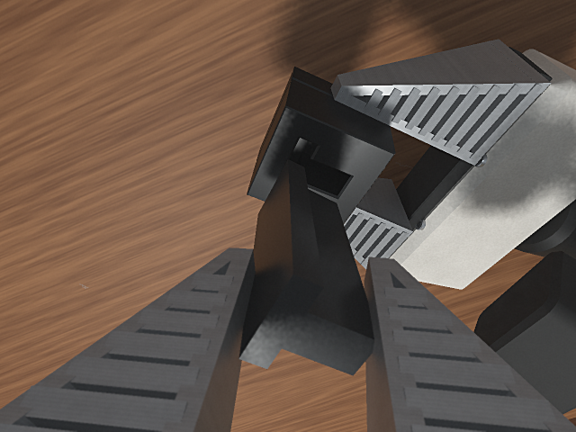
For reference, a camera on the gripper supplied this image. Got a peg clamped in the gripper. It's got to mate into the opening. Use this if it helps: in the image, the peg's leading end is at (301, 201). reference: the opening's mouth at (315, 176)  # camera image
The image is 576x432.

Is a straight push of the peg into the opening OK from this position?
Not yet. Swing the peg's rear end 6° left and 16° farther from the camera, pivoting on its tip. Turn it 5° counterclockwise, as seen from its rear end. Move the peg 3.5 mm right and 1.9 mm closer to the camera. Then push it straight in.

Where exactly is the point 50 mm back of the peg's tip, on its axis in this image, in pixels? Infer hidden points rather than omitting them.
(315, 320)

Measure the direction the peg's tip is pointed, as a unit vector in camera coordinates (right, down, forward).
[-0.01, -0.44, 0.90]

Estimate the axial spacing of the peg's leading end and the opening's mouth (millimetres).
10.4 mm

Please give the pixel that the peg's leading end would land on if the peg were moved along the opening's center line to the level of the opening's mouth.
(304, 179)

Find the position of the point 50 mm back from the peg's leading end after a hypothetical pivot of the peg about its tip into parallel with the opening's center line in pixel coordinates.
(282, 367)
